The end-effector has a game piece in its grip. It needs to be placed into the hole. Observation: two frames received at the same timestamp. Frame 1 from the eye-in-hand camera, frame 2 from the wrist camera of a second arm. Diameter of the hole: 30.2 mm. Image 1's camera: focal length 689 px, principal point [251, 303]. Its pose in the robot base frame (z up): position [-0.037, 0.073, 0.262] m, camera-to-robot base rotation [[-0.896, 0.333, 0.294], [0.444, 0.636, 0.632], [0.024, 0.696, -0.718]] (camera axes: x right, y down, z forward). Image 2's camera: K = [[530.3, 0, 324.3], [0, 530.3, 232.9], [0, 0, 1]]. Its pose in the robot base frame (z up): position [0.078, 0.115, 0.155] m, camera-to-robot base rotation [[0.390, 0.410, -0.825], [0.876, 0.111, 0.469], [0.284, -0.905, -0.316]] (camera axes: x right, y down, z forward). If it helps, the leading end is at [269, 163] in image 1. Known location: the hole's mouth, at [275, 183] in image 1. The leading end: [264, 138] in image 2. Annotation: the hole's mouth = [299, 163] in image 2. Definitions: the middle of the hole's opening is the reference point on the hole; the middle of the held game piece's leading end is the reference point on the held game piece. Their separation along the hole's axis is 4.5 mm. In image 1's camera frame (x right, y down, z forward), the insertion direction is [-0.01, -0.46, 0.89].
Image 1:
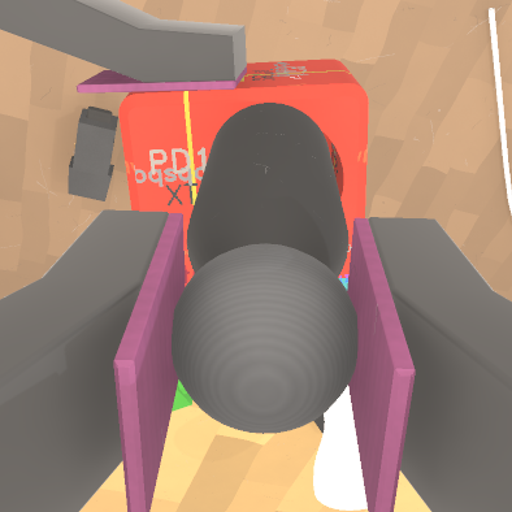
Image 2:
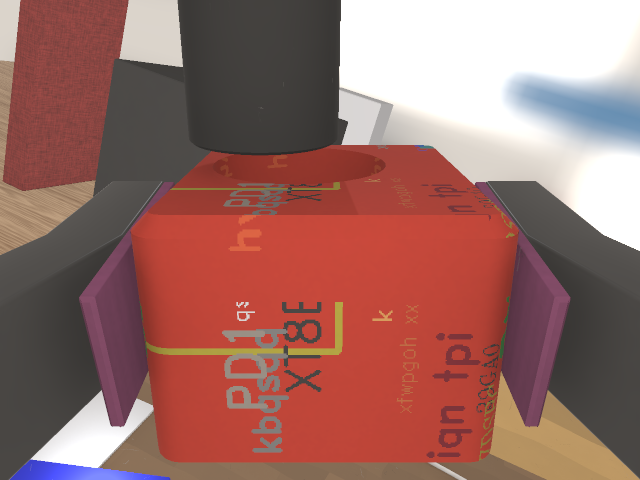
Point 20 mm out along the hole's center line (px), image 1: [278, 215]
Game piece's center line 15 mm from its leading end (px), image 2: [261, 46]
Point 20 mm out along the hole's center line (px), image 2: [297, 42]
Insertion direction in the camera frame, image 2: [0.00, 0.94, 0.33]
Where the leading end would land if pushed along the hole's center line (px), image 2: [265, 164]
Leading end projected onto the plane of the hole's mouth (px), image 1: [269, 157]
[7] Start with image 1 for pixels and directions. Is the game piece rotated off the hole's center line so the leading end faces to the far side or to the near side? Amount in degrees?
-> 1° to the near side
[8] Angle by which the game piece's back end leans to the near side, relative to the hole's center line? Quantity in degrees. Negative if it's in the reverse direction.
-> -1
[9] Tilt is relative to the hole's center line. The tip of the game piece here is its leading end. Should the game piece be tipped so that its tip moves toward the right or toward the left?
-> Its tip should move toward the left.
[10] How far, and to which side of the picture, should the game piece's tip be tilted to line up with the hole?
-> 2° to the left
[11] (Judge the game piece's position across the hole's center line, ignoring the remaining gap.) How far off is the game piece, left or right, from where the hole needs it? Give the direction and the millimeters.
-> 0.6 mm left
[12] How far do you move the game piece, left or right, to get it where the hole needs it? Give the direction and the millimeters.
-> 0.6 mm right
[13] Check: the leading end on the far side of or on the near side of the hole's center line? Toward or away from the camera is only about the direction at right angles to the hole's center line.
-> Near side
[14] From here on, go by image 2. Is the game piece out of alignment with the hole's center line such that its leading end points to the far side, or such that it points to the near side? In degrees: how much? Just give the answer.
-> 2° to the far side
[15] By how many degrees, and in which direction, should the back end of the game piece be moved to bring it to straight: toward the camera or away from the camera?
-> 2°, away from the camera
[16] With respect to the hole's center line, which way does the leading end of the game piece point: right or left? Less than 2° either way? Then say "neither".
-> neither
